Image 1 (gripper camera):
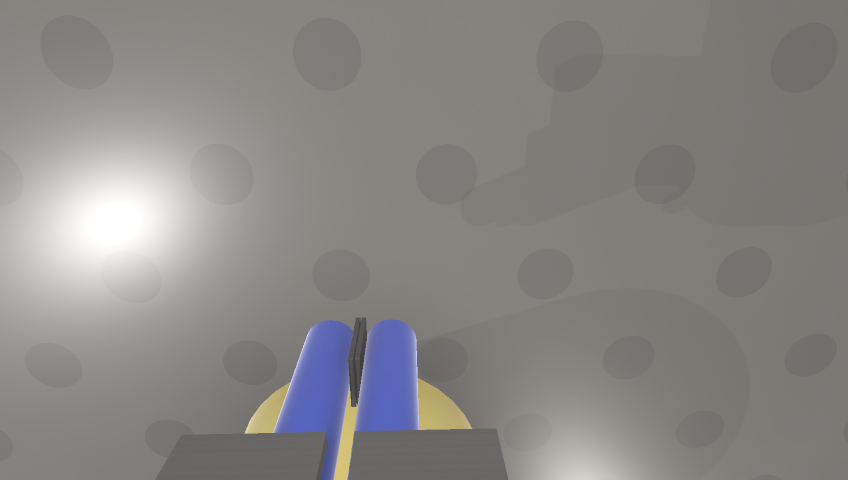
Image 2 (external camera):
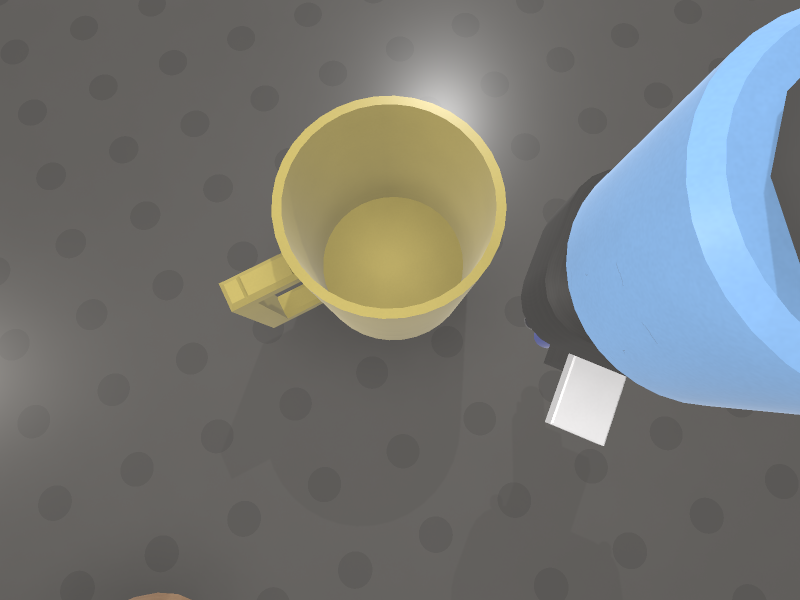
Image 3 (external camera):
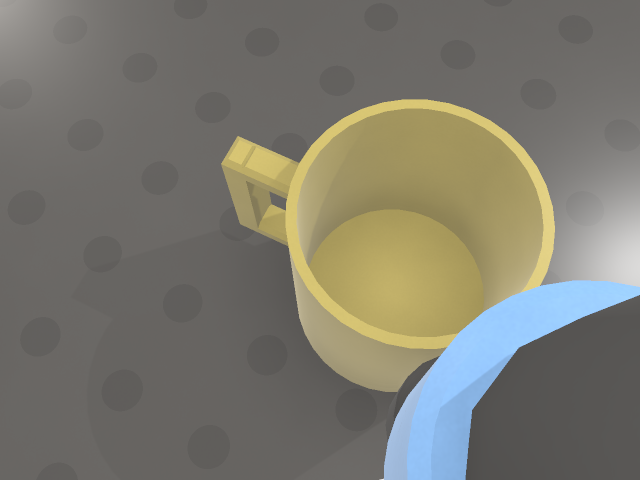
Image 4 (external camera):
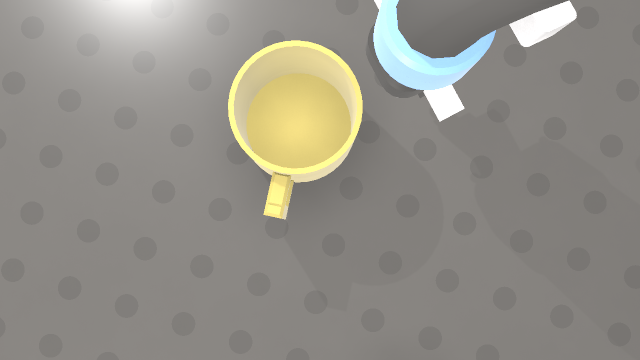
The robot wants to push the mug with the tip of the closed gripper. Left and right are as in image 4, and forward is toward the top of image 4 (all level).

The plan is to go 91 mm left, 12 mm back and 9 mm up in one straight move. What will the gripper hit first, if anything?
The mug
